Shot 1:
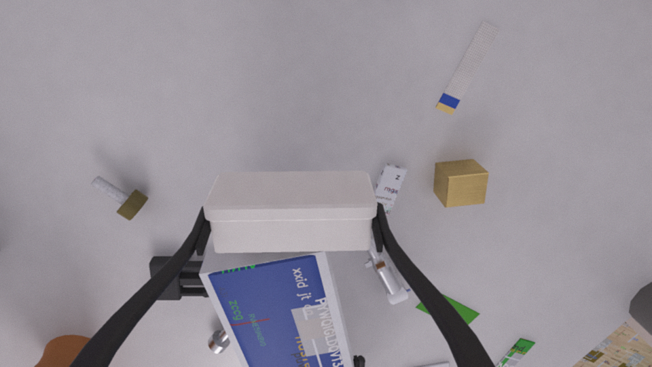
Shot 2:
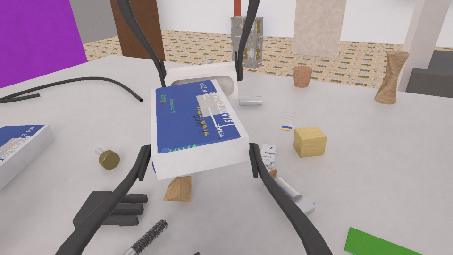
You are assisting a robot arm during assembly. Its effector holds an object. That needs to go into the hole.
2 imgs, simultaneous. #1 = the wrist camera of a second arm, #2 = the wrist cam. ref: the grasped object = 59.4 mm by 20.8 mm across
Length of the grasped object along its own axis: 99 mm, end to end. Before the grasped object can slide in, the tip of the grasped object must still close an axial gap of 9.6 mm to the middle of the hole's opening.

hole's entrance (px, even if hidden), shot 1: (294, 231)
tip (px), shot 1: (262, 249)
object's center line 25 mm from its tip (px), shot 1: (275, 288)
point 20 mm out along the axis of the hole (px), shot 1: (295, 265)
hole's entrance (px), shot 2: (202, 88)
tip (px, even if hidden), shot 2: (185, 94)
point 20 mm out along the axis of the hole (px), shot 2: (201, 97)
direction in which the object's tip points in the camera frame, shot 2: [-0.24, -0.50, 0.83]
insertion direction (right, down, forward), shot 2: [-0.05, -0.53, 0.85]
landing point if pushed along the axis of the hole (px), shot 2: (186, 89)
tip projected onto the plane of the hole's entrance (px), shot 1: (260, 233)
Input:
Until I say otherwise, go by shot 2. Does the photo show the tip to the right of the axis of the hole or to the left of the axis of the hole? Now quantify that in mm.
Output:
15.0 mm left
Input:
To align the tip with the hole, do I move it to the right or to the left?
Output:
right
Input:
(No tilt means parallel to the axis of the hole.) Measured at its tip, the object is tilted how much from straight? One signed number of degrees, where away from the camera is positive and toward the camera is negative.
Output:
+3°
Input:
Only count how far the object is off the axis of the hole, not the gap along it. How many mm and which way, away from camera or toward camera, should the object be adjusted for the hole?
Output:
3.6 mm toward the camera.
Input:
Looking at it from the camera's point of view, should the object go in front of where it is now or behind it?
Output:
front
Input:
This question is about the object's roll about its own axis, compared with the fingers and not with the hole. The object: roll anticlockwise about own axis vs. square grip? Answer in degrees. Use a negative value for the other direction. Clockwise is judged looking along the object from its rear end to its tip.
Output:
5
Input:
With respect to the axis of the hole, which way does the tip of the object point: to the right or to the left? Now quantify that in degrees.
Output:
11 degrees left
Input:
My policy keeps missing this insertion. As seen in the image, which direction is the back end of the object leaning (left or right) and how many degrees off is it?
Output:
Right, 11 degrees
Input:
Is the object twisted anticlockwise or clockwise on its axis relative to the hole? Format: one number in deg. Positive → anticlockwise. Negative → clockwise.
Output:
-1
